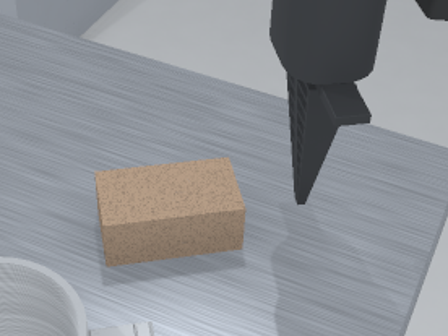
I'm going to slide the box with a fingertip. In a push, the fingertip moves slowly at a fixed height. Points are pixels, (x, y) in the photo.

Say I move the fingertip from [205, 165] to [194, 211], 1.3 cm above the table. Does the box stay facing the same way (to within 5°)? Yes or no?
No
